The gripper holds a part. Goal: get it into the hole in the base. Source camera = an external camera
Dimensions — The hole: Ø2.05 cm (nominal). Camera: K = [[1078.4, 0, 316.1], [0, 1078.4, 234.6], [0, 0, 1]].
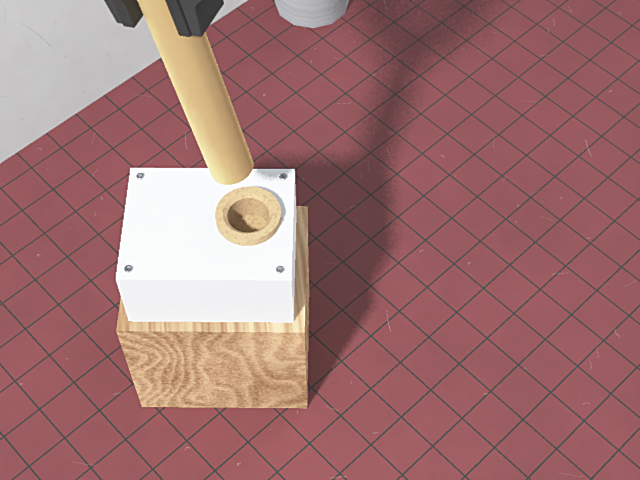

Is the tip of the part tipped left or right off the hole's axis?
Right
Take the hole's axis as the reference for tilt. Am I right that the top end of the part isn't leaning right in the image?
Yes
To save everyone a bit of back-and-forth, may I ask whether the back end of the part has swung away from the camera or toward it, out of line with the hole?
Away
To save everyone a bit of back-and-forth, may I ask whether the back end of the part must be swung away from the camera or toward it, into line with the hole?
Toward
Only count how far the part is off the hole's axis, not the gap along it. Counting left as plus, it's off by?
5.0 mm
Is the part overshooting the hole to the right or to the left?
left
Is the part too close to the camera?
No.
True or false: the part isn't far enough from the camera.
False
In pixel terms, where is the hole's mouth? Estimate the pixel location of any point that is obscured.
(247,212)
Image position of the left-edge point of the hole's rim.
(226,215)
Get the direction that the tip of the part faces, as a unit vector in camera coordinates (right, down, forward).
[0.20, 0.60, 0.77]
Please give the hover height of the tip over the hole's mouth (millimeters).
33.9
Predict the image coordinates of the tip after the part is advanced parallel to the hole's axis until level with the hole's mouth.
(237,210)
